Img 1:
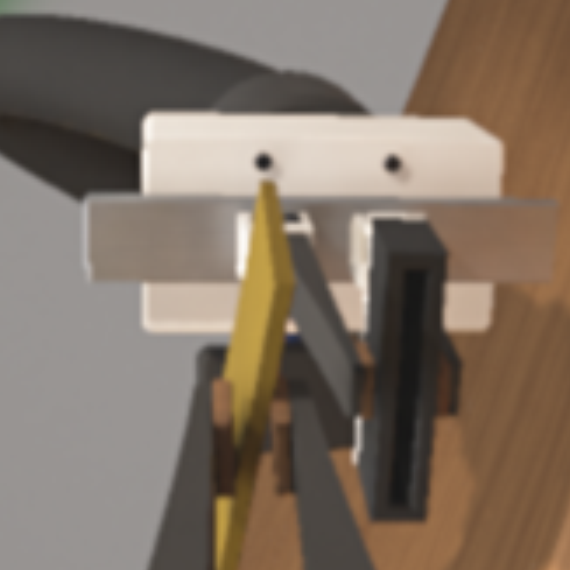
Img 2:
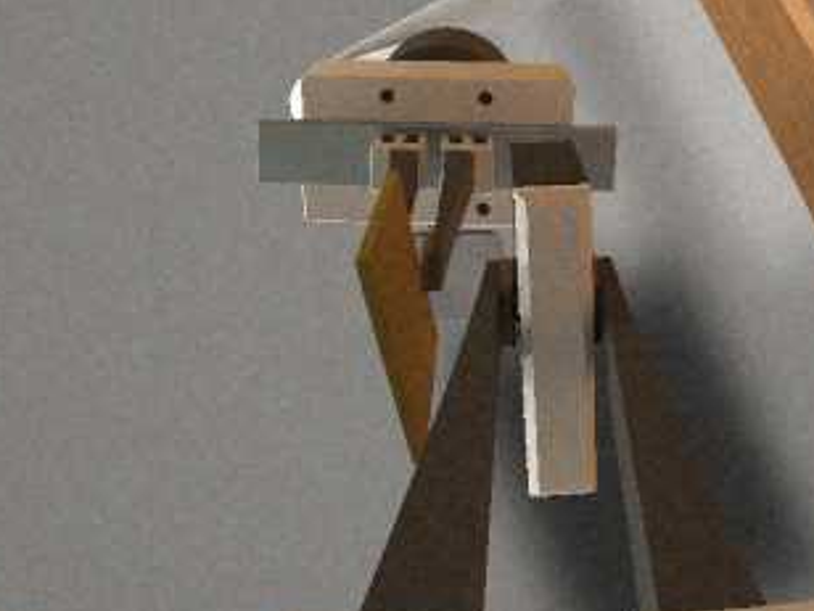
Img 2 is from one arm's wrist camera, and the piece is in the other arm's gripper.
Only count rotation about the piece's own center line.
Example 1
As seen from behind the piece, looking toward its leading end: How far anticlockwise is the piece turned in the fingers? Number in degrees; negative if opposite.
-13
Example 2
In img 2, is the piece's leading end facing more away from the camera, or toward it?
Toward
